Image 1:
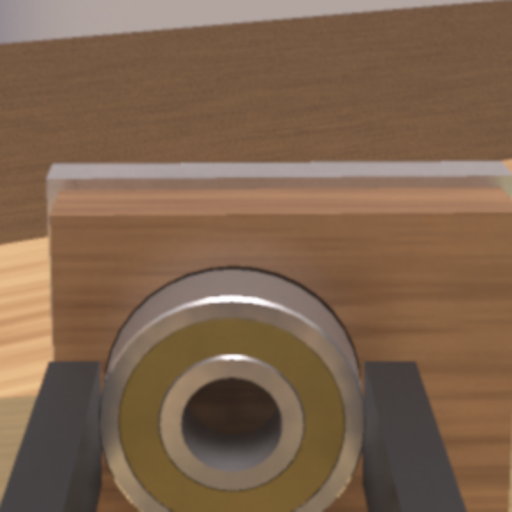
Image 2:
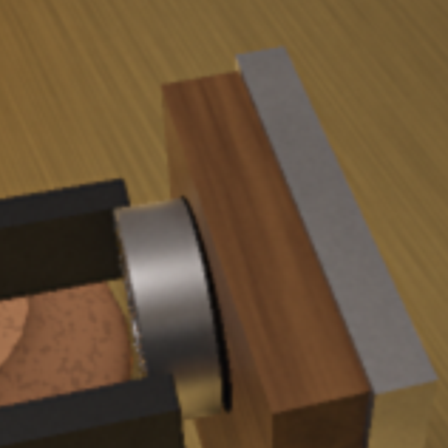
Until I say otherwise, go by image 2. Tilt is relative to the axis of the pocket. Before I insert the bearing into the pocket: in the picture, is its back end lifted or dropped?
Lifted
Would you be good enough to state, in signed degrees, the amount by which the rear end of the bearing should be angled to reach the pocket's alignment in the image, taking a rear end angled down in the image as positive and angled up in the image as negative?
+1.8°
